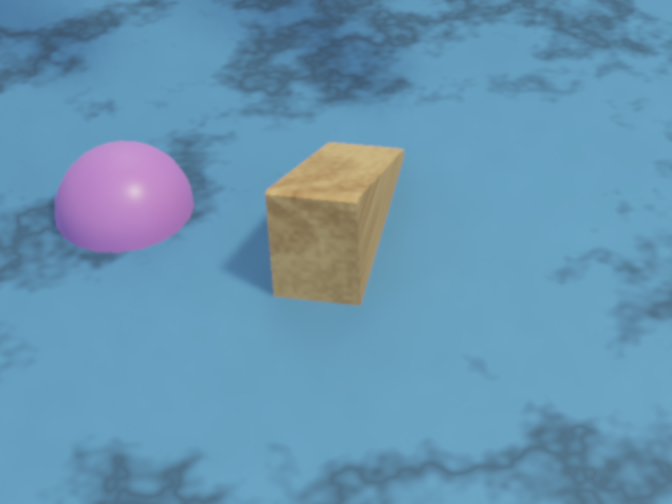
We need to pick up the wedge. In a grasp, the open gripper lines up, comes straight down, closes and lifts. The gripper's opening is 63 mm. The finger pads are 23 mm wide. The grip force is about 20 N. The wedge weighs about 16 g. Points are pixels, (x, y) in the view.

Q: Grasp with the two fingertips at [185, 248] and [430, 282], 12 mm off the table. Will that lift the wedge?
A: Yes.
